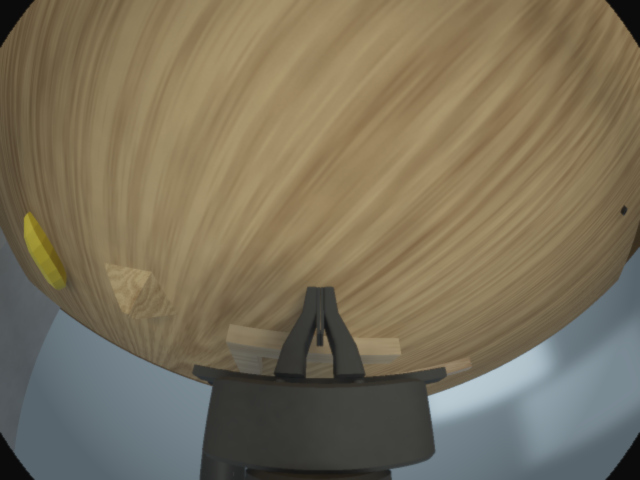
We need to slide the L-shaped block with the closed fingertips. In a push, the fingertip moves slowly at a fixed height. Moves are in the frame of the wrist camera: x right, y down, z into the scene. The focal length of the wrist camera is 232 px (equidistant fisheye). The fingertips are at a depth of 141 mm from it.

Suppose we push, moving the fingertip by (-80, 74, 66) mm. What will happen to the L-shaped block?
It slides, and turns counterclockwise by about 25° (seen from above).

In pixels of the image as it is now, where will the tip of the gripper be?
(241, 347)

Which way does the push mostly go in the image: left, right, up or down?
left
